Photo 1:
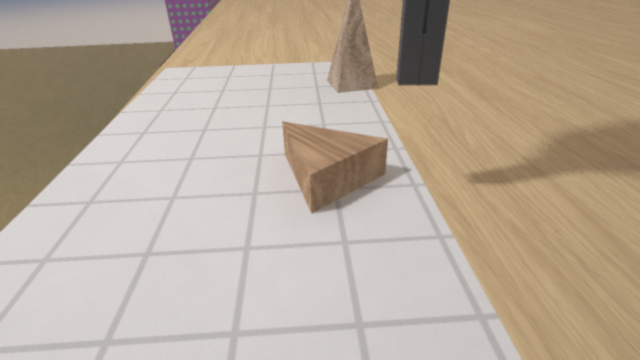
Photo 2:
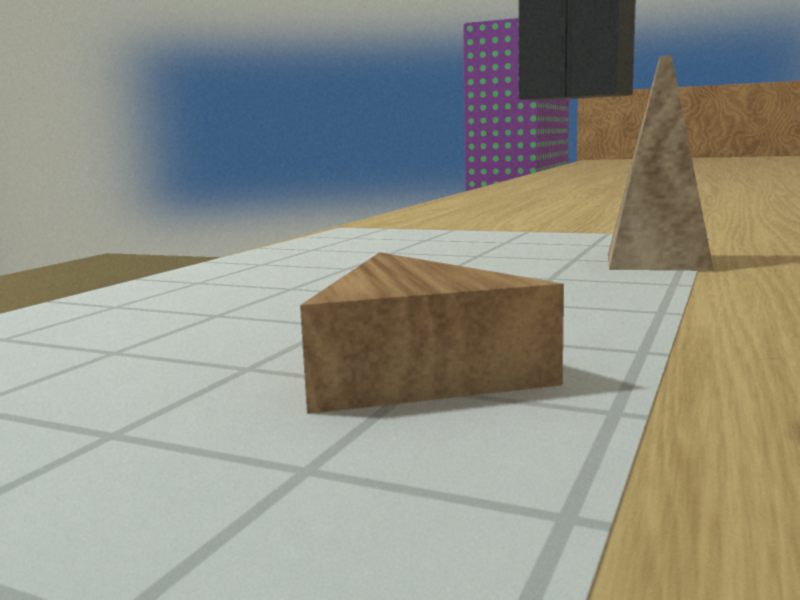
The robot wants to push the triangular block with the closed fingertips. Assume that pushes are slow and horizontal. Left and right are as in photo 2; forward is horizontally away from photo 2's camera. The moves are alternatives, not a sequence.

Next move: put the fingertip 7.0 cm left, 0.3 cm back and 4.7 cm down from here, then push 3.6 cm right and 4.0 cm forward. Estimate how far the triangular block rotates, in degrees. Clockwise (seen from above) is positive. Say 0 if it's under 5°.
0

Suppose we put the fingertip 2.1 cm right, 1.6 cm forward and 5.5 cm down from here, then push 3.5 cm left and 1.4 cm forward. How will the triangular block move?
It slides along with almost no turn.

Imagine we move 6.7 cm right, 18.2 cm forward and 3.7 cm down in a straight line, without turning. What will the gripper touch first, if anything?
The wooden pyramid
